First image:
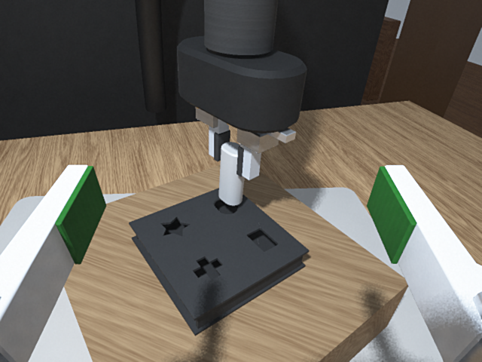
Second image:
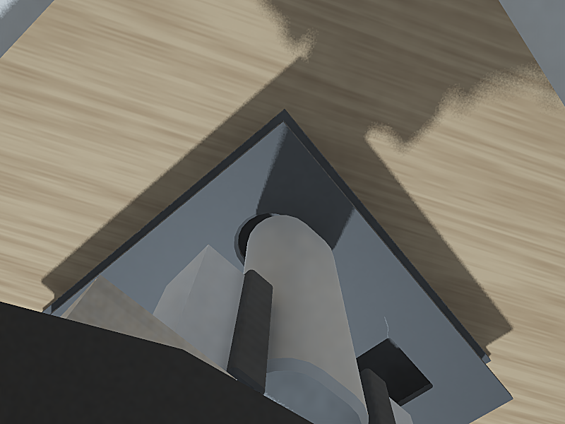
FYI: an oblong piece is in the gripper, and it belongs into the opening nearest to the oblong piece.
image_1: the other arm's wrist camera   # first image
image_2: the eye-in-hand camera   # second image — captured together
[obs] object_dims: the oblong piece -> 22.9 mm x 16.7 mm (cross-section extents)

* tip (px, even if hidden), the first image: [230, 198]
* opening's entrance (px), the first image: [225, 205]
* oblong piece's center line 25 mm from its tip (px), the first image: [232, 175]
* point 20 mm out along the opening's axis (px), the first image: [226, 187]
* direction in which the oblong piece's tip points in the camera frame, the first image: [-0.08, 0.80, 0.60]
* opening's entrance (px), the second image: [277, 253]
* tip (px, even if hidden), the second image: [290, 252]
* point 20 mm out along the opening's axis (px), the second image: [274, 293]
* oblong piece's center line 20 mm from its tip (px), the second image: [293, 297]
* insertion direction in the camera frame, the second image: [0.02, -0.36, 0.93]
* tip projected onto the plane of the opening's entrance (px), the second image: [291, 242]
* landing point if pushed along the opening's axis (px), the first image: [230, 203]
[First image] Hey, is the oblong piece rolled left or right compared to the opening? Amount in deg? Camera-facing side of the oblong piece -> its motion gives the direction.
6° right
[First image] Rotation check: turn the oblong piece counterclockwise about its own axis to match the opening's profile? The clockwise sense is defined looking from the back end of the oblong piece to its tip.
no
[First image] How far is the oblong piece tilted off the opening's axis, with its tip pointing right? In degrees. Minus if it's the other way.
-2
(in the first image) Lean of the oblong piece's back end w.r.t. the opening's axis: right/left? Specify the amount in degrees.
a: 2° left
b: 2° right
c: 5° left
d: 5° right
b
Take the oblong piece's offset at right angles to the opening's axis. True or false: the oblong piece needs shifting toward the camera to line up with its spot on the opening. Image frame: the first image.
True
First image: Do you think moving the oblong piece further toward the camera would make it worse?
No
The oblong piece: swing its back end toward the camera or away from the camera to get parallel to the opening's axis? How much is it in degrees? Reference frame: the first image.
2° away
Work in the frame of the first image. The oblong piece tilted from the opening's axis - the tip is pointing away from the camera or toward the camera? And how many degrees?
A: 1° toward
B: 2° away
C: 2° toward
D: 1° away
B
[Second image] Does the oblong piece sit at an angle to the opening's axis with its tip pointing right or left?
left
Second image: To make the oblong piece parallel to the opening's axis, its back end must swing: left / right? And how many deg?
2° left
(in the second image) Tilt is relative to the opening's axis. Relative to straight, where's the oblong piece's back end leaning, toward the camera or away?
It's leaning away from the camera.
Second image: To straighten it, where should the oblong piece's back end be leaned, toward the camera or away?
It should be leaned toward the camera.
